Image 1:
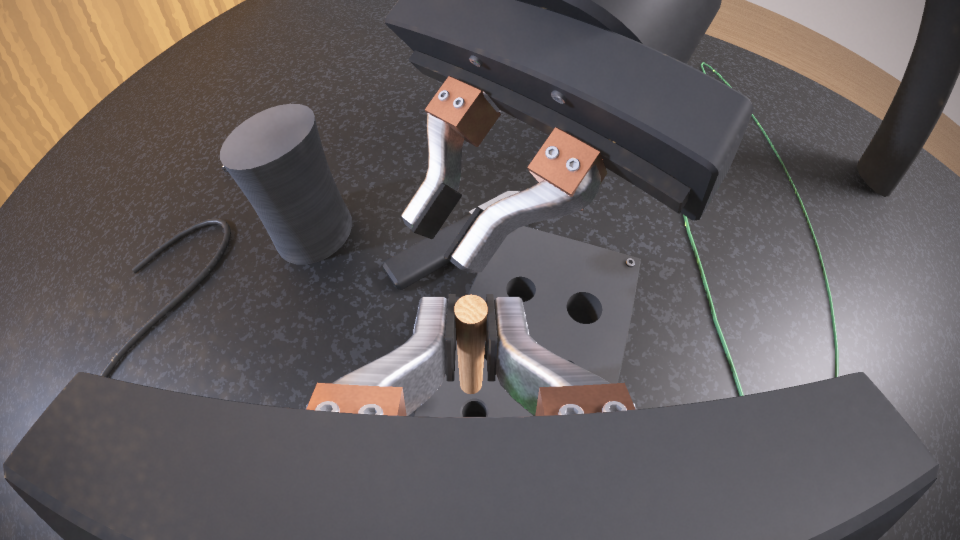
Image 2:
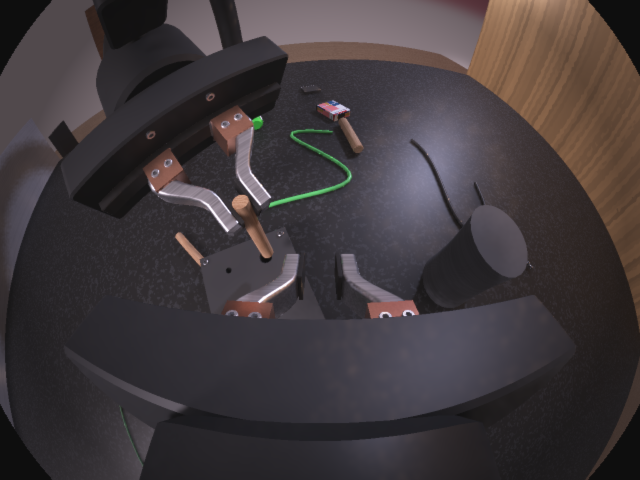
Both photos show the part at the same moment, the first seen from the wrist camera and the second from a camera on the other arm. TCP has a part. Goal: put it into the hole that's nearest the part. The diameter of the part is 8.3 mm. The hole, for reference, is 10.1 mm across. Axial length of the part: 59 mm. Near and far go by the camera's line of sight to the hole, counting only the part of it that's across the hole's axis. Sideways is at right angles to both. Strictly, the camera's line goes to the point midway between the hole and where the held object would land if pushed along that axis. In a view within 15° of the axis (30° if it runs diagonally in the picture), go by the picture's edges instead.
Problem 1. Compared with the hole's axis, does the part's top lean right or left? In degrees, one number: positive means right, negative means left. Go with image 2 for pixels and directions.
-3

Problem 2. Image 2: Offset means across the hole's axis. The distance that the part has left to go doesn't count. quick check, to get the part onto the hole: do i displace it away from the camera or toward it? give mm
away from the camera, 6.4 mm

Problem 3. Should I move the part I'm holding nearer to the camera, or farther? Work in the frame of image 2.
I should move it farther.

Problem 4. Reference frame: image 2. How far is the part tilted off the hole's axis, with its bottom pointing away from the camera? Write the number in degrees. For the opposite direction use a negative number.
1

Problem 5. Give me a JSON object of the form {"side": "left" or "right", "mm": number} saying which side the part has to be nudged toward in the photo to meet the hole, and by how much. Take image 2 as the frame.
{"side": "left", "mm": 2.5}

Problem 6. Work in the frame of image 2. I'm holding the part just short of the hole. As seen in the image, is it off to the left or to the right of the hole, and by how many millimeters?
To the right, 2.5 mm

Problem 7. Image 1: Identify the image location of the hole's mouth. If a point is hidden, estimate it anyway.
(474, 411)

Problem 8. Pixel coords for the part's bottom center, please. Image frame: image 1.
(470, 383)

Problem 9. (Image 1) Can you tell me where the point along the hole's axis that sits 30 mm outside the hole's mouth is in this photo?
(470, 390)

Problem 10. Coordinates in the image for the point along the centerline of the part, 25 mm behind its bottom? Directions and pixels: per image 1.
(470, 359)

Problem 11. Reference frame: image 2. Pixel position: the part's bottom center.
(267, 252)

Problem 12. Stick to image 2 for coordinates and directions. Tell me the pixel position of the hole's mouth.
(265, 256)

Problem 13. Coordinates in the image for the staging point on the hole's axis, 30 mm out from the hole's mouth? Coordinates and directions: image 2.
(256, 237)

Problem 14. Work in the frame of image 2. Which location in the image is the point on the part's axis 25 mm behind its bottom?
(258, 235)

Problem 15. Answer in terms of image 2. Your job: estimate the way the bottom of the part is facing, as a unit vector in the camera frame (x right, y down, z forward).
[0.02, 0.45, 0.89]

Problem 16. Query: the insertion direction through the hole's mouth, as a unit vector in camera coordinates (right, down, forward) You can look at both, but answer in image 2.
[-0.01, 0.48, 0.88]

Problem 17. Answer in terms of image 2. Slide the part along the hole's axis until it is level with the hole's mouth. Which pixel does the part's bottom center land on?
(271, 261)

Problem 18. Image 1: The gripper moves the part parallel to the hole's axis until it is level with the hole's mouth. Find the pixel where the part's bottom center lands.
(472, 396)
